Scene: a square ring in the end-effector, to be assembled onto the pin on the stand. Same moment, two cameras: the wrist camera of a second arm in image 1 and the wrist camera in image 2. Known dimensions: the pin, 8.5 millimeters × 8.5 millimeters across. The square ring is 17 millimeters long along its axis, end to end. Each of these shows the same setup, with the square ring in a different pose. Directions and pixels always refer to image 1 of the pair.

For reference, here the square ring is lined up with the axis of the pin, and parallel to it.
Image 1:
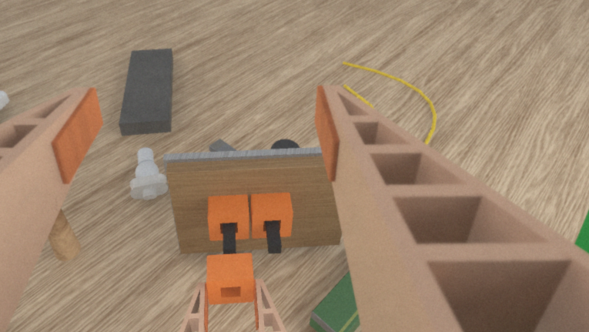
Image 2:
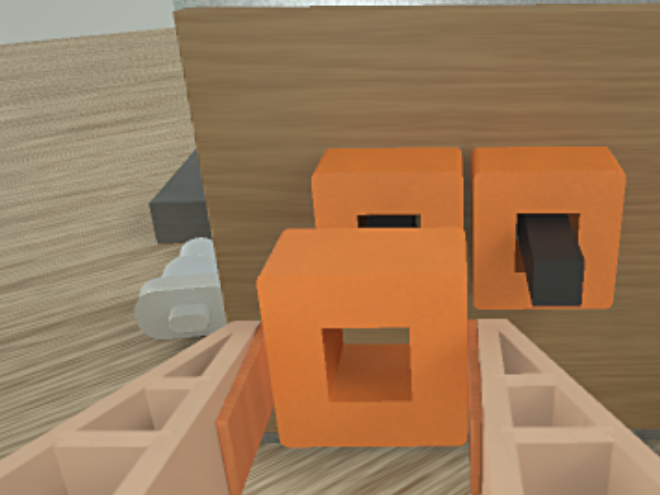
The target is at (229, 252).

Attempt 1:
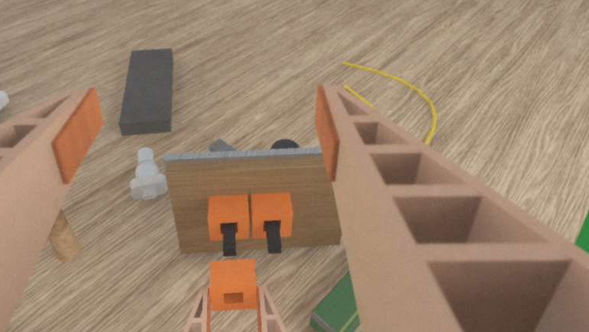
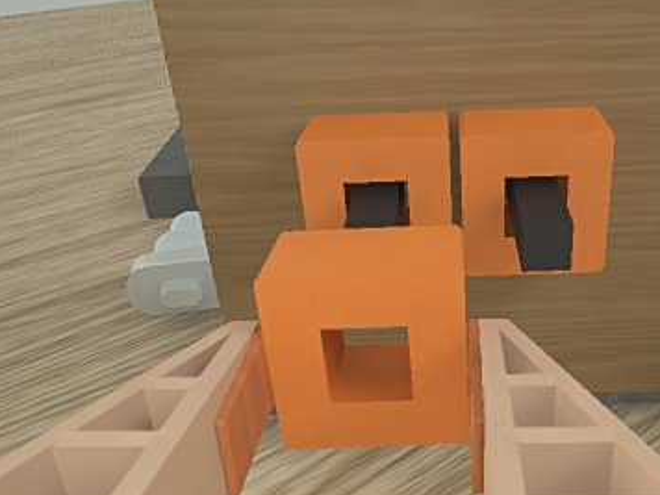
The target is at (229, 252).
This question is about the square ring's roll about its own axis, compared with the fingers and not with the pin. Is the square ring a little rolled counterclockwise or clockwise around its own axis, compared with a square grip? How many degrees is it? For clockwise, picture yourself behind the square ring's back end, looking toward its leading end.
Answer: 2 deg counterclockwise
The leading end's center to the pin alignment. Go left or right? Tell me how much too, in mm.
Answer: 1.7 mm left
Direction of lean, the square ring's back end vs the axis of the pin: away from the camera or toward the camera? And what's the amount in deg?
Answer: 2 deg toward
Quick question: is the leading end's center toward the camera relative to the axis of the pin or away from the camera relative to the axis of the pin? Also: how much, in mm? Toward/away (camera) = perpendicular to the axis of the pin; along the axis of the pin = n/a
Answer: 4.6 mm away
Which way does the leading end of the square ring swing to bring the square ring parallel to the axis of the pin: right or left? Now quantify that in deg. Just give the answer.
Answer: 1 deg left
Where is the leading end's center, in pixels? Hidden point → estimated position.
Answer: (232, 272)
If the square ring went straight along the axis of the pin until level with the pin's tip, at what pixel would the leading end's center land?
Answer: (232, 256)

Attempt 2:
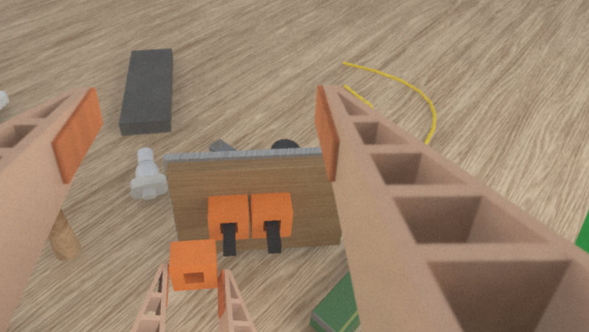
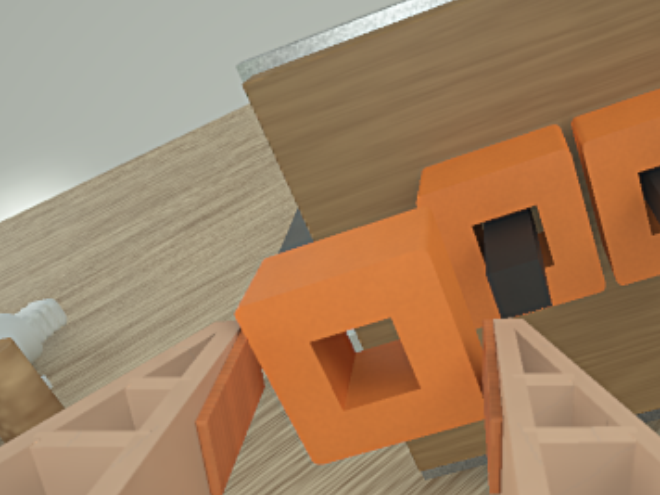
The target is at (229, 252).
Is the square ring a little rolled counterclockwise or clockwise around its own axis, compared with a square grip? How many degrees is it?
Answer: 18 deg counterclockwise
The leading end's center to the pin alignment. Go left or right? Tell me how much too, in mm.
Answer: 22.6 mm right
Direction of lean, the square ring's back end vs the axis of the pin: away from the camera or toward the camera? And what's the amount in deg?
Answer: 0 deg
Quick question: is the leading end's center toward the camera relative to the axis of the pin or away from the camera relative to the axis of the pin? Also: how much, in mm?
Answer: 3.2 mm toward
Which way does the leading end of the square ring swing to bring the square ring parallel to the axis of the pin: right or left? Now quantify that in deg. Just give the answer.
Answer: 1 deg right
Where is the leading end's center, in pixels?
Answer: (194, 252)
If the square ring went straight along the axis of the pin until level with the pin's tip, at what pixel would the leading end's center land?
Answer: (194, 250)

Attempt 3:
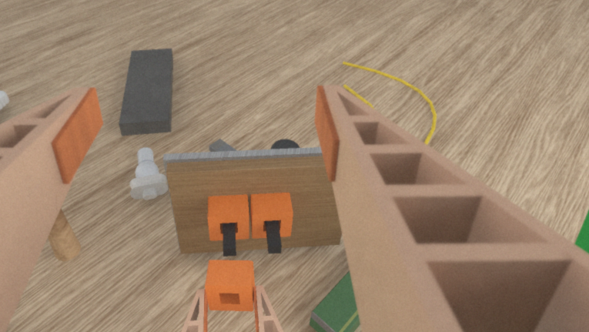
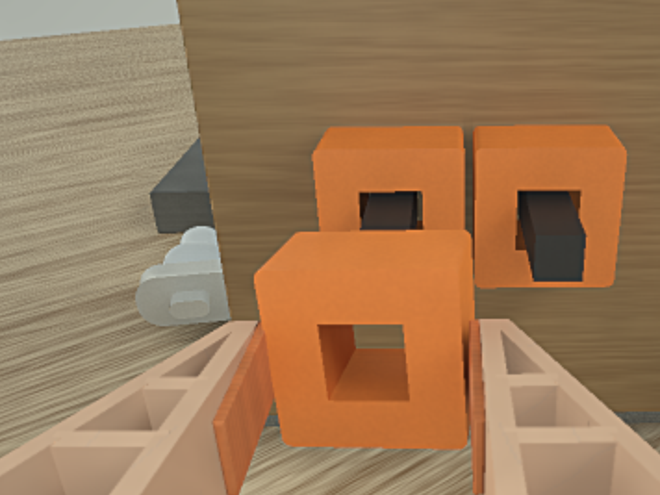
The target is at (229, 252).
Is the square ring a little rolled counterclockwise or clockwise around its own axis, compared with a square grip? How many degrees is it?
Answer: 3 deg counterclockwise
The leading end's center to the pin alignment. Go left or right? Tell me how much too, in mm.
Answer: 1.3 mm left
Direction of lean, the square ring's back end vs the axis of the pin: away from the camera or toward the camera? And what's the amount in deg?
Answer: 3 deg toward
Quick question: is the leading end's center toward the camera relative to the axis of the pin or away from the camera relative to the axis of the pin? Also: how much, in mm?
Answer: 4.3 mm away
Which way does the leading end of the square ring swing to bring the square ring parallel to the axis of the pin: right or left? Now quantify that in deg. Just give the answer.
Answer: 7 deg left
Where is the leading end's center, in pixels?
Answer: (232, 273)
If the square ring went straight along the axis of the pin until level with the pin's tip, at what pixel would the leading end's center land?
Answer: (231, 256)
